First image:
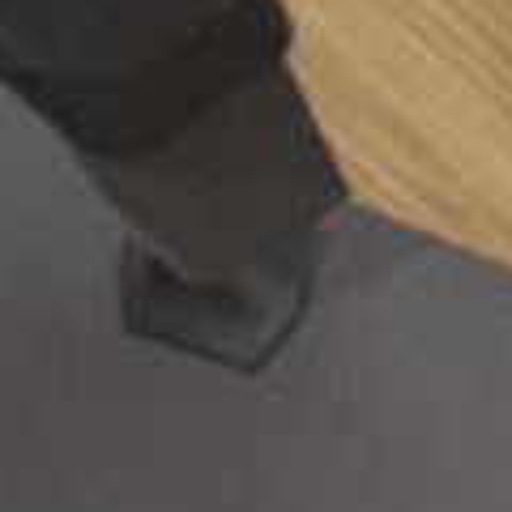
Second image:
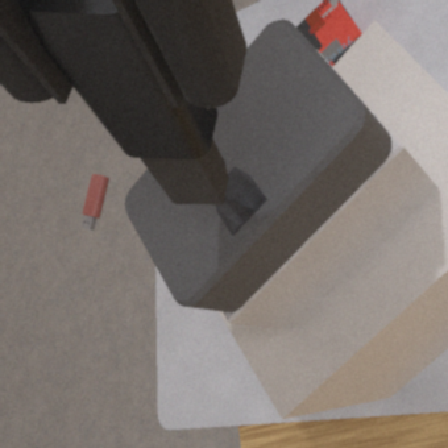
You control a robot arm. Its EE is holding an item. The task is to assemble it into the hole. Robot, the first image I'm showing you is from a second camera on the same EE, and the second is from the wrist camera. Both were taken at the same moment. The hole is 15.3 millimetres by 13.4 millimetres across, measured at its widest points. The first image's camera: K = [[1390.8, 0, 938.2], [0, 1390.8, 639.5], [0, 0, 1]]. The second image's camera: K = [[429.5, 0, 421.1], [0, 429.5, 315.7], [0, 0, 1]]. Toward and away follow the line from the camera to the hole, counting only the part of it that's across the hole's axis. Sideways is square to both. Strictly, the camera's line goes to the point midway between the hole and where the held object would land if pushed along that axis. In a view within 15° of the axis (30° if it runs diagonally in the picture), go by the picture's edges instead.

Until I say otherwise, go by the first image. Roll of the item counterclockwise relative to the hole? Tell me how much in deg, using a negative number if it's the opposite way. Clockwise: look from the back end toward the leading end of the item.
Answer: -35
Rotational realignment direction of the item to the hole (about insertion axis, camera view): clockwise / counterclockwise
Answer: counterclockwise
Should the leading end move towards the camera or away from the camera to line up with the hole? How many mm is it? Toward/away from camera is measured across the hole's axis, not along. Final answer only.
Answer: away, 0.3 mm
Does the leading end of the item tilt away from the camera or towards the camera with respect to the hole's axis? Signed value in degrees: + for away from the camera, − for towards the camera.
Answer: -2
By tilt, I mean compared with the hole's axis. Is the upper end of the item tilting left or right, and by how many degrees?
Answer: Left, 29 degrees
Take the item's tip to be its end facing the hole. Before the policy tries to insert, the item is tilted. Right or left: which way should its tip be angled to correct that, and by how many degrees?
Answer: Left, 29 degrees
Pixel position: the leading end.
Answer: [234, 207]
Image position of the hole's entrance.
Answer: [218, 275]
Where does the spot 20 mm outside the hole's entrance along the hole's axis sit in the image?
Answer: [249, 146]
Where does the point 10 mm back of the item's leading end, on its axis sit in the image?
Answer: [181, 119]
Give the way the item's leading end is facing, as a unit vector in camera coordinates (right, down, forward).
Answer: [-0.05, 0.40, 0.92]
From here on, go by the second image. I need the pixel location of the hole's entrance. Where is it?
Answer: [236, 198]
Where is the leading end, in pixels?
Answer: [204, 182]
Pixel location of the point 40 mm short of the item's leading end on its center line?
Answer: [116, 37]
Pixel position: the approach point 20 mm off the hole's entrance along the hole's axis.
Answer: [177, 170]
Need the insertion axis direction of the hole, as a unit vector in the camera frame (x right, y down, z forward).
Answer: [0.35, 0.09, 0.93]
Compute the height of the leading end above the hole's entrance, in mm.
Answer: 11.5 mm
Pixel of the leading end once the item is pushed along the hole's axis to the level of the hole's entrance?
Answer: [235, 197]
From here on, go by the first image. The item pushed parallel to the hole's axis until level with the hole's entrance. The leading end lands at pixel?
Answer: [217, 277]
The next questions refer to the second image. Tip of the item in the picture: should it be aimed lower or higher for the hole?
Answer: higher
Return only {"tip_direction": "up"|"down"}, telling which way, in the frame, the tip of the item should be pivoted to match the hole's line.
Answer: {"tip_direction": "up"}
